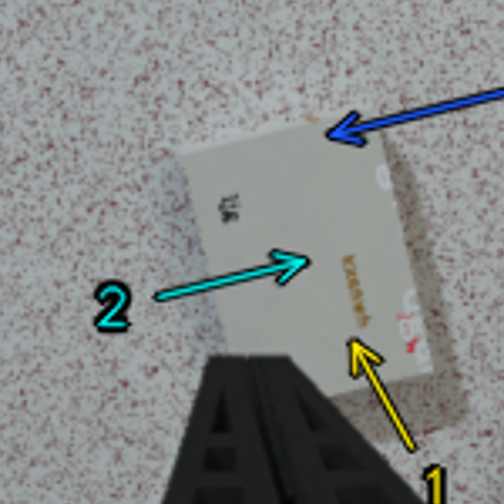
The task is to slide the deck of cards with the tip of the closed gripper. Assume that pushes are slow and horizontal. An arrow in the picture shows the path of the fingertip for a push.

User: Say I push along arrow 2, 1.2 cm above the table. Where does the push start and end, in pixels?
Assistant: From (158, 297) to (303, 261)

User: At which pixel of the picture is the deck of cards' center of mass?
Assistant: (304, 257)

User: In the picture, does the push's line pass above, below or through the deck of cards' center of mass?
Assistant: Through it

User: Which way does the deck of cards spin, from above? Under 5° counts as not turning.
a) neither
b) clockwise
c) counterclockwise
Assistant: a
